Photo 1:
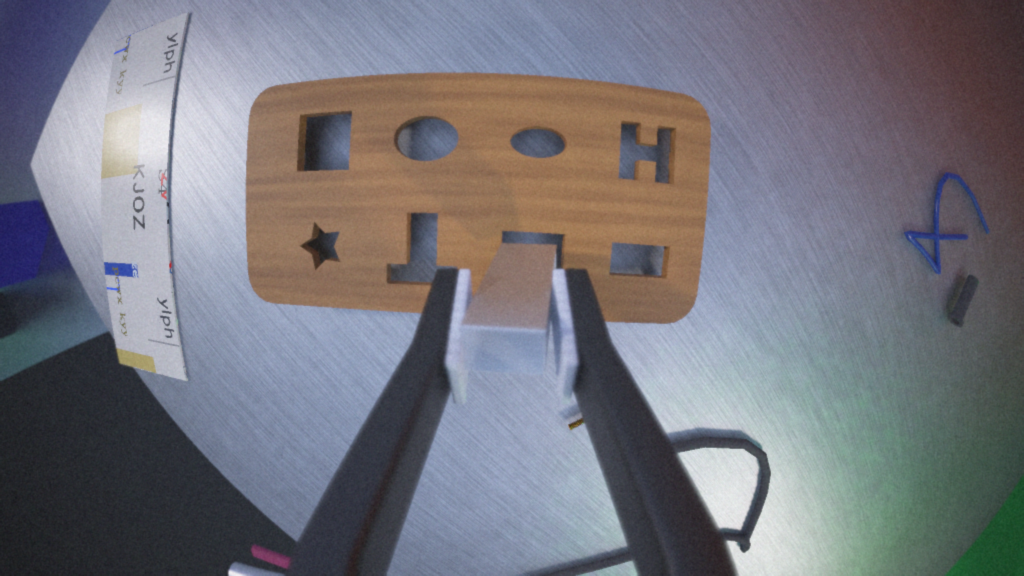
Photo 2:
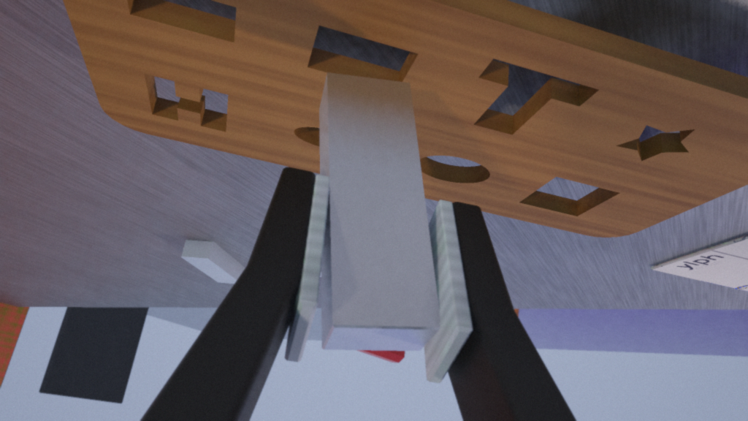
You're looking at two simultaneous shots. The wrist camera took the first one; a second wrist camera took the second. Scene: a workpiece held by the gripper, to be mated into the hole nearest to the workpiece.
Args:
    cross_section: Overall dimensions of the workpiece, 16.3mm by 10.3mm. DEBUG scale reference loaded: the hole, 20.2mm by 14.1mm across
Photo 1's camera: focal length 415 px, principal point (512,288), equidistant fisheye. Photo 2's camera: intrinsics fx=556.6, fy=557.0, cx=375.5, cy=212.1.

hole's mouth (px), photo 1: (532,254)
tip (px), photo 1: (528,259)
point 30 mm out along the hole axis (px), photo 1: (538,270)
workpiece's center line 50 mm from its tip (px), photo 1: (502,350)
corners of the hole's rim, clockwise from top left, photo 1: (502,230), (565,234), (562,277), (500,274)
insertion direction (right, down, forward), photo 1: [0.00, -0.21, 0.98]
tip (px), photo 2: (363,95)
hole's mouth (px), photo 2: (360,60)
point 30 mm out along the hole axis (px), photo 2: (339,193)
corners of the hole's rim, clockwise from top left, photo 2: (319,25), (418,53), (396,91), (307,67)
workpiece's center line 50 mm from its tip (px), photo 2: (379,337)
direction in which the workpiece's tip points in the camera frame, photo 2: [-0.06, -0.85, 0.53]
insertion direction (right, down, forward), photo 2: [0.12, -0.92, 0.37]
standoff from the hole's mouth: 8.3 mm
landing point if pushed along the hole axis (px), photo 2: (368,61)
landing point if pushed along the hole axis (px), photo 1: (527,256)
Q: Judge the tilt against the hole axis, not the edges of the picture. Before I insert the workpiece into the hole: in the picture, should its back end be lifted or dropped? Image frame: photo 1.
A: Lifted
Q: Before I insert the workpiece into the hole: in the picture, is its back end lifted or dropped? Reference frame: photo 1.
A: Dropped
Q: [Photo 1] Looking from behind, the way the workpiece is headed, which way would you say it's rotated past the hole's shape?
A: Counterclockwise.
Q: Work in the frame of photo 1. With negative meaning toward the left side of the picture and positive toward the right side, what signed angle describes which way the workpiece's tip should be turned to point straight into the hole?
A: -8°
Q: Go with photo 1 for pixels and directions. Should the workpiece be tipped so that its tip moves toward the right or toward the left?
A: Its tip should move toward the left.
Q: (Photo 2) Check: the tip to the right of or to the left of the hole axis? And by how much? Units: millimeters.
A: right, 1.6 mm
